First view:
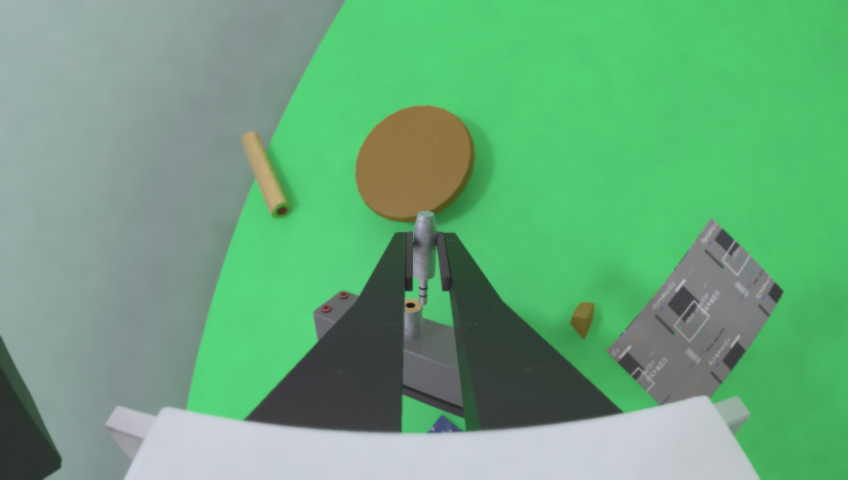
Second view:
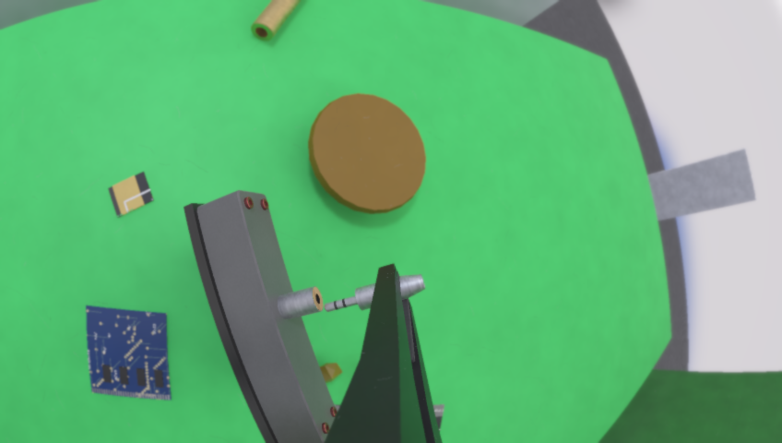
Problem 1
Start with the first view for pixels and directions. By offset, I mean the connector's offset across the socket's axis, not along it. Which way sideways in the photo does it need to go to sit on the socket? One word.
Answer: left
